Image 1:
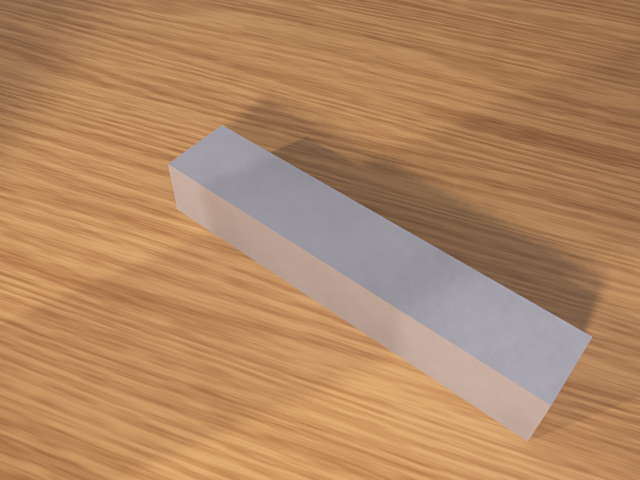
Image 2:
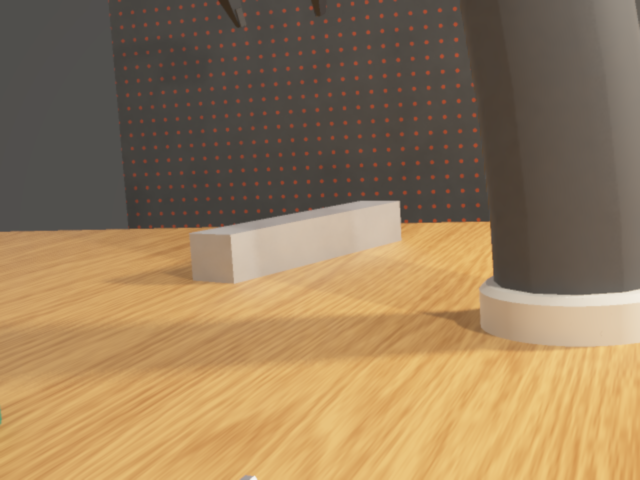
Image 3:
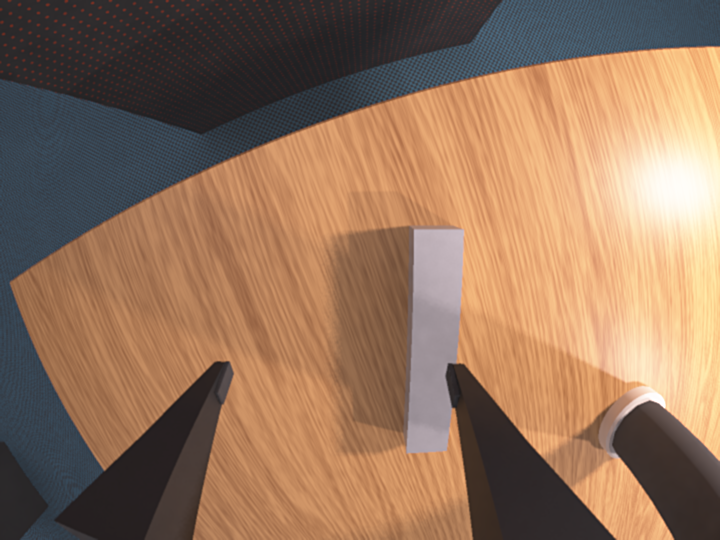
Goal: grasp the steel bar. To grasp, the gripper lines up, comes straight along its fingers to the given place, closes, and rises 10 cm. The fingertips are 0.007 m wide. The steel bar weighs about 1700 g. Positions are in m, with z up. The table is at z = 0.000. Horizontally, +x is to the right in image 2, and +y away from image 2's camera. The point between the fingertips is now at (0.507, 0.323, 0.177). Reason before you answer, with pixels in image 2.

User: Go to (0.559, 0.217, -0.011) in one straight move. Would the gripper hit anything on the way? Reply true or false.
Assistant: Path of the gripper's tip: (279, 21) to (366, 273)
Height above the table: 0.177 m to -0.011 m
After 0.174 m, a finger hits the steel bar at (305, 211).
Answer: true
